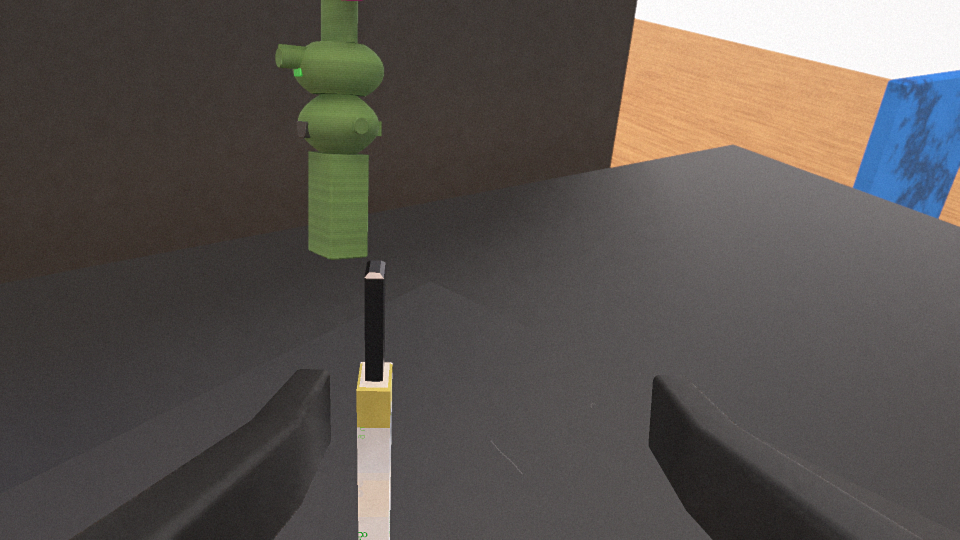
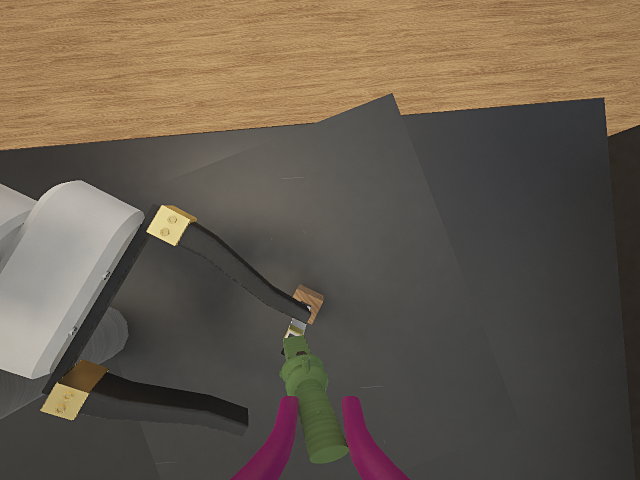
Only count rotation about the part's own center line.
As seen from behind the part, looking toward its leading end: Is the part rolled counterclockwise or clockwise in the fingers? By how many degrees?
Counterclockwise, 3°
